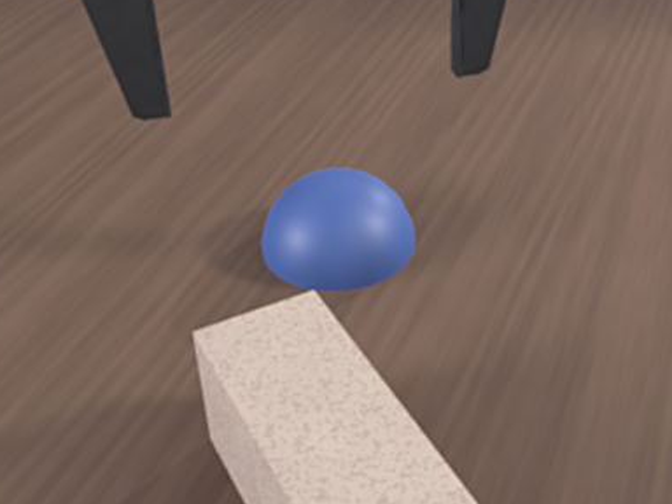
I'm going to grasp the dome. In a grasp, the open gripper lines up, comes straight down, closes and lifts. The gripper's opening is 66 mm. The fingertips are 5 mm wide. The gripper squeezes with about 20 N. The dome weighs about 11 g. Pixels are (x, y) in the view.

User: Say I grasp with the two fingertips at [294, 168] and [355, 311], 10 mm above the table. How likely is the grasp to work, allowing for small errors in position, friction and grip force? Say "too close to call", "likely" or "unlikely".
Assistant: too close to call
